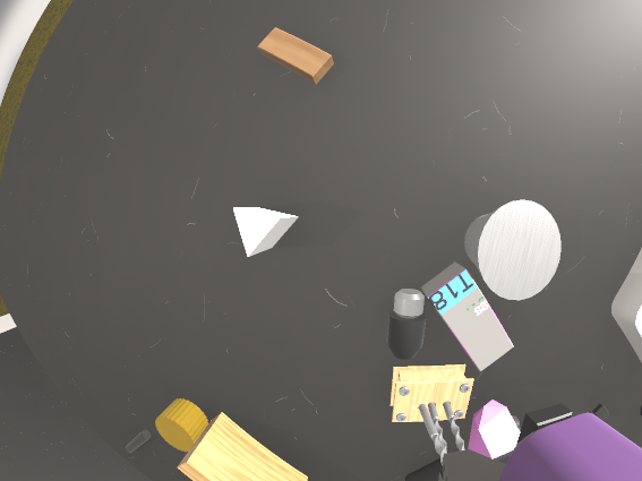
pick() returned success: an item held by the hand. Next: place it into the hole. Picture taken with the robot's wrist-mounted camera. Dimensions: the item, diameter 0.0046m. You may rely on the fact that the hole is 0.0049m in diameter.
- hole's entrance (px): (416, 406)
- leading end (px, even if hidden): (421, 406)
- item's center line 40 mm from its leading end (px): (438, 445)
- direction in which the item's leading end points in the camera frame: [-0.02, -0.02, 1.00]
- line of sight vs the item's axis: 36°
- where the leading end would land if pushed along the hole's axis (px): (421, 406)
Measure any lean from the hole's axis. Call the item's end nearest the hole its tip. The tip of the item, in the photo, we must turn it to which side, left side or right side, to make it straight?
right
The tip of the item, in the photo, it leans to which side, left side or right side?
left
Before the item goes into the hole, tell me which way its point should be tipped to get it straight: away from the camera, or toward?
Toward
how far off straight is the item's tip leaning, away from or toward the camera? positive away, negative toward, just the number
+5°
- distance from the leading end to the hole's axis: 3 mm
